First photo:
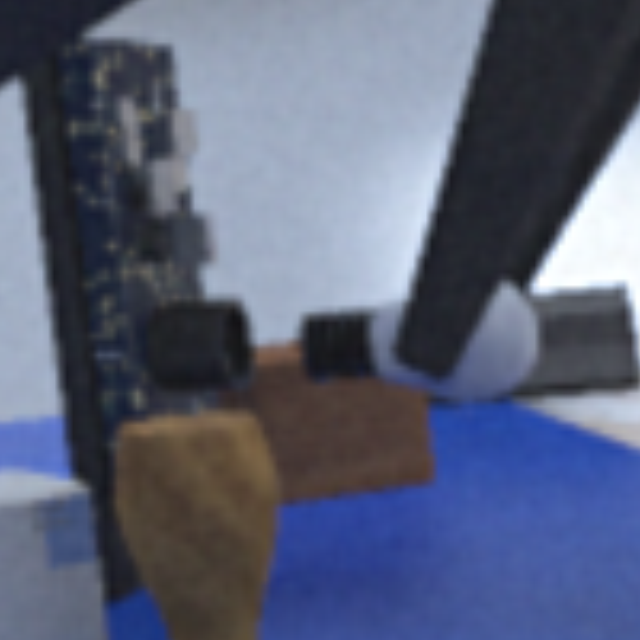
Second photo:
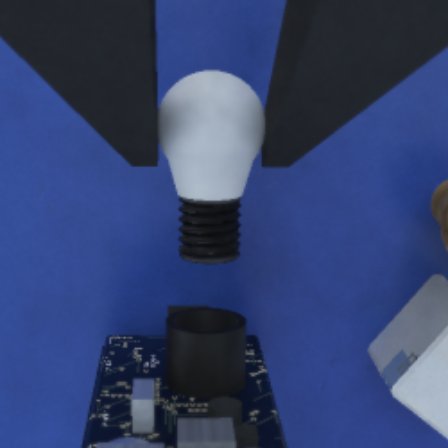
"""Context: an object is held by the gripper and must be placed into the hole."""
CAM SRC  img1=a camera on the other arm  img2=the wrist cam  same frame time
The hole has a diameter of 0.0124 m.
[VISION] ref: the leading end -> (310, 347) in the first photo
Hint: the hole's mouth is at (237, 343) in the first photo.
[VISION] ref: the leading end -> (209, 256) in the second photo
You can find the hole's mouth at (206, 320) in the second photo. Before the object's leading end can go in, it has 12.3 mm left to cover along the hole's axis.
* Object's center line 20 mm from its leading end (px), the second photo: (210, 151)
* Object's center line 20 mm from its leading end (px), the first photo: (435, 338)
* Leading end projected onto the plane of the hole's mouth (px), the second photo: (208, 317)
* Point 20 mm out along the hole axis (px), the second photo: (207, 218)
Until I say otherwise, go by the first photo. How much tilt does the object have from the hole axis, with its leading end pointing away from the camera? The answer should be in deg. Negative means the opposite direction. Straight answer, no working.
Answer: 0
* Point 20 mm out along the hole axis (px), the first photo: (357, 334)
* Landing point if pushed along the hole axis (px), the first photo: (237, 352)
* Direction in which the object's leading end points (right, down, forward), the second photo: [-0.02, 0.98, 0.22]
